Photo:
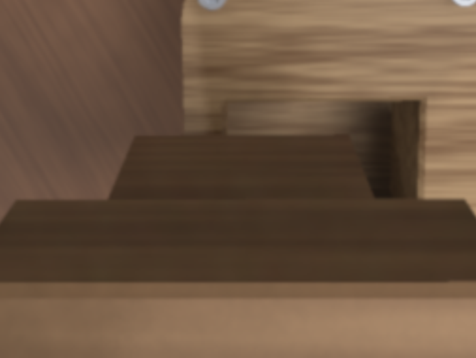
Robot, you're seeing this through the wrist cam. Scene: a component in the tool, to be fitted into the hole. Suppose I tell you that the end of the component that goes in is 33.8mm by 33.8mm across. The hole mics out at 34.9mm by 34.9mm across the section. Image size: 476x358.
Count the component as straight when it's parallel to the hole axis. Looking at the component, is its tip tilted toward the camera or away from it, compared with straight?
away

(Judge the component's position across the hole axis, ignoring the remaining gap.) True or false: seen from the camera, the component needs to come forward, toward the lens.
False

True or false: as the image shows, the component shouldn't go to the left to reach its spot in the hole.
True

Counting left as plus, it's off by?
14.4 mm
